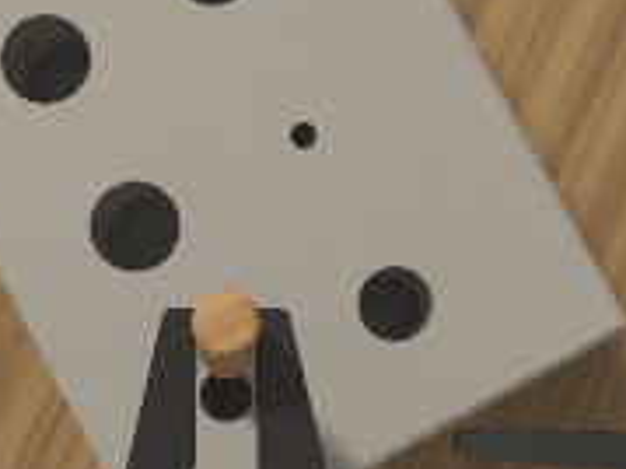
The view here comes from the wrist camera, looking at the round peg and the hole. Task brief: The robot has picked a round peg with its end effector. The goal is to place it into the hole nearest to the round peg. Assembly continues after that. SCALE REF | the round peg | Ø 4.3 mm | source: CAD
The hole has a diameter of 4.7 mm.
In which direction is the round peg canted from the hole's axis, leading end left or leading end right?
Left

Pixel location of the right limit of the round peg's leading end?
(251, 352)

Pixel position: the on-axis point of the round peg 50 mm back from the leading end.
(226, 325)

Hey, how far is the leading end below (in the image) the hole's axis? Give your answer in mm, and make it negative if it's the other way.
-3.7

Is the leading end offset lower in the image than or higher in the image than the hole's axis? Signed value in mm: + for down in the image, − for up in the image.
-3.7

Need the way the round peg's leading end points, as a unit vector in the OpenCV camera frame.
[0.00, 0.11, 0.99]

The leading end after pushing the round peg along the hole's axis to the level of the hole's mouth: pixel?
(226, 353)

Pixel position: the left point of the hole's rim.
(198, 395)

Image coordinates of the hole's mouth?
(225, 395)

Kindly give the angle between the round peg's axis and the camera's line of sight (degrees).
2°

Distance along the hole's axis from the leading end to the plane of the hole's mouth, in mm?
Hard to tell from nearly end-on: roughly 0 to 13 mm. A side view would settle it.

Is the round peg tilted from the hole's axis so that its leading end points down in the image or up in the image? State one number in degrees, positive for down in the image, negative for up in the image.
2

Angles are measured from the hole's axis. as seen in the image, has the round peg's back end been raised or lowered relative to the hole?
it's been raised.

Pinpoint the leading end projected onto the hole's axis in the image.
(225, 396)

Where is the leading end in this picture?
(226, 352)

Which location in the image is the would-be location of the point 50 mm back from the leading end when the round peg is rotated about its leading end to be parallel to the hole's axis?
(205, 345)
